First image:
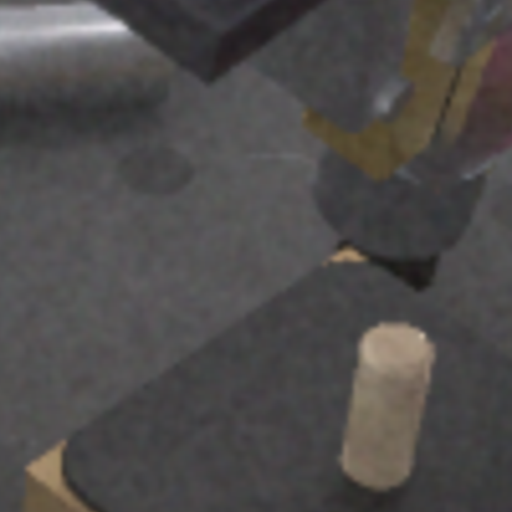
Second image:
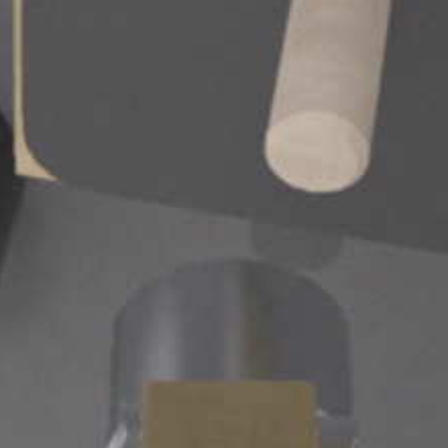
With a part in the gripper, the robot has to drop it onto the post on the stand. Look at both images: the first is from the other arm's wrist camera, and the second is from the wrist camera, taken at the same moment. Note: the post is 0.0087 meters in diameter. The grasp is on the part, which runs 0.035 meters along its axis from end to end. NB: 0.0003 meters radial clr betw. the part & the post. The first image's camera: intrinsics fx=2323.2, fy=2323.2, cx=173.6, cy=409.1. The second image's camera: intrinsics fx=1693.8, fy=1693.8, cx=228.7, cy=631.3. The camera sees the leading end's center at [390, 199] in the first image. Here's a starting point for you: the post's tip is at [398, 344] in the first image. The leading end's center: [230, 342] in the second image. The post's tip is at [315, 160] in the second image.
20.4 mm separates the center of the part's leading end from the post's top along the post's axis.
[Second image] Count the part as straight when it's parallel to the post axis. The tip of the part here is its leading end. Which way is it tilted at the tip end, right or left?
left
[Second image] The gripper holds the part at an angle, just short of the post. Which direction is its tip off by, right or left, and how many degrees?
Left, 8 degrees
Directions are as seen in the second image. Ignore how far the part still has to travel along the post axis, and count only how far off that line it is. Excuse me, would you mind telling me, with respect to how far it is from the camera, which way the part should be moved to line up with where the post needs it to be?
Nearer the camera
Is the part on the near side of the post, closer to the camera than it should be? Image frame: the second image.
No
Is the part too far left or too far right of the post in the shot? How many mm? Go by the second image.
Left, 4.2 mm
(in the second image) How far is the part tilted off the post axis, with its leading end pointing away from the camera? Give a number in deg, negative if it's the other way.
2
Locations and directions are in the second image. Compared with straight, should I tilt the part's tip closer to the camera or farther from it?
Closer to the camera.
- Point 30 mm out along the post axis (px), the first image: [435, 150]
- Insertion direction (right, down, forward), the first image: [-0.06, 0.68, 0.73]
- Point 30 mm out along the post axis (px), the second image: [269, 444]
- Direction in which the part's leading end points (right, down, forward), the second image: [0.00, -0.84, 0.54]
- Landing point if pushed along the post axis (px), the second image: [264, 157]
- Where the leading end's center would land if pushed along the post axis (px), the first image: [368, 328]
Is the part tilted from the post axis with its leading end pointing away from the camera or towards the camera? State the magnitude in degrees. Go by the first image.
3° away
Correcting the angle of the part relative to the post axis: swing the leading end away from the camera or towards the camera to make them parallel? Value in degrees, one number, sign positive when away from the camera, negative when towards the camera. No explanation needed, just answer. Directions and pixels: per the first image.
-3
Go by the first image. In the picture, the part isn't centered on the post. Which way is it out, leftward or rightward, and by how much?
Leftward, 3.8 mm
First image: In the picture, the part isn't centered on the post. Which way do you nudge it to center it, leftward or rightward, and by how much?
Rightward, 3.8 mm
